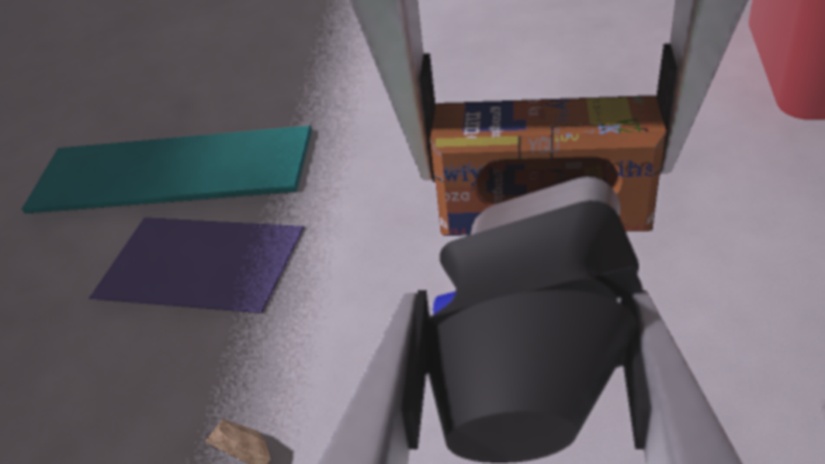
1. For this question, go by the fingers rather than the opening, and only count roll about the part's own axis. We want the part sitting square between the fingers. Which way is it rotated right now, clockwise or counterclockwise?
Right now it's rotated counterclockwise, by 23°.
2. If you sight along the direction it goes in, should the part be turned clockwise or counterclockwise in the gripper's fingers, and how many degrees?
Clockwise, 23 degrees
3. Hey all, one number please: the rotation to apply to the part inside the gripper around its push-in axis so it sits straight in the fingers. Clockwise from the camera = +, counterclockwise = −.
23°
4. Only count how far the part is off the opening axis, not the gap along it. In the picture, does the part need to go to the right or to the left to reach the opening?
It needs to go to the right.
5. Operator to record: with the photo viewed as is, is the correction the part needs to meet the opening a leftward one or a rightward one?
Rightward
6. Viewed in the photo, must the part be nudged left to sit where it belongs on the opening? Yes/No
No
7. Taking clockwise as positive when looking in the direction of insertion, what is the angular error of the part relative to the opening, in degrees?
-23°
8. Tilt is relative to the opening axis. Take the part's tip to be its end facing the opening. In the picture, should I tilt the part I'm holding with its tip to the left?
Yes
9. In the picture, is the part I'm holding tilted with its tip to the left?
No
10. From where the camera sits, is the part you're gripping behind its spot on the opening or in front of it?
In front
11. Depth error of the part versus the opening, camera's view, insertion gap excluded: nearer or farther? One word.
nearer
